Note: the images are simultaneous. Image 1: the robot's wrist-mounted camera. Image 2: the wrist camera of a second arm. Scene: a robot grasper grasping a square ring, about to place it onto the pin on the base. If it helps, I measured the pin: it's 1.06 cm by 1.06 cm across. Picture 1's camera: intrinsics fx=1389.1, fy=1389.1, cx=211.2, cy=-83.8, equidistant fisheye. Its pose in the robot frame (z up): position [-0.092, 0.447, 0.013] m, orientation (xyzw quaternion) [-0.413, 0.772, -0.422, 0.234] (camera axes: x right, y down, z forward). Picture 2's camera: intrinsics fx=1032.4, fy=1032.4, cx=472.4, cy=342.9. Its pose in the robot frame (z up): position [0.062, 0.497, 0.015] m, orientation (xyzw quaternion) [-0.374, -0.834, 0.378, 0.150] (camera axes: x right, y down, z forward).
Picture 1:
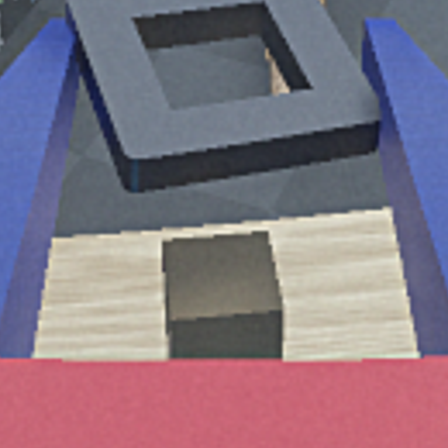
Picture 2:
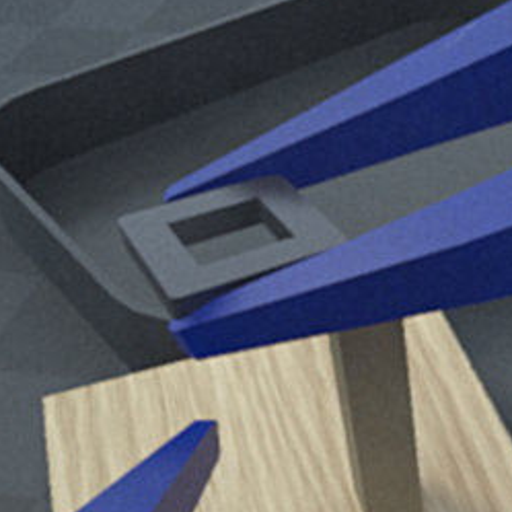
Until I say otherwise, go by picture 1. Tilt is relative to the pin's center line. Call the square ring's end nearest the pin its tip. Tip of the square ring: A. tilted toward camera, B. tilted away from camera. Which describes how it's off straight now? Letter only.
B
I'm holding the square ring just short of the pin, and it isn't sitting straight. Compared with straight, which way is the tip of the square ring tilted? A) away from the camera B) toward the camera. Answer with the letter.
A
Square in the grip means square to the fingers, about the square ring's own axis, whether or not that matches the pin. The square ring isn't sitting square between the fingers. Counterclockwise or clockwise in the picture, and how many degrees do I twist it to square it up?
Clockwise, 18°
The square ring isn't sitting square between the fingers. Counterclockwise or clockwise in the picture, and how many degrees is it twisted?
Counterclockwise, 18°
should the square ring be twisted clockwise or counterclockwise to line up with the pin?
clockwise
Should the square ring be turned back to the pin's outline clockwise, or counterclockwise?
clockwise
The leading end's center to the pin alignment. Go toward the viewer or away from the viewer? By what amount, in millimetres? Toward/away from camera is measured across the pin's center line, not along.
17.3 mm toward
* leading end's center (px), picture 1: (216, 88)
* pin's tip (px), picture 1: (221, 273)
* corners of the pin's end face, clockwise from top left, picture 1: (161, 239), (268, 230), (284, 309), (170, 320)
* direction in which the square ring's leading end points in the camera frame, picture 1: [-0.08, 0.83, 0.56]
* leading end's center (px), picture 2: (235, 257)
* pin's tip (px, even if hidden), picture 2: (358, 282)
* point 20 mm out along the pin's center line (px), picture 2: (343, 172)
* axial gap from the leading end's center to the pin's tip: 8.8 mm
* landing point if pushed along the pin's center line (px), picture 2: (246, 304)
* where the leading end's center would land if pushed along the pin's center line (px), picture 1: (217, 153)
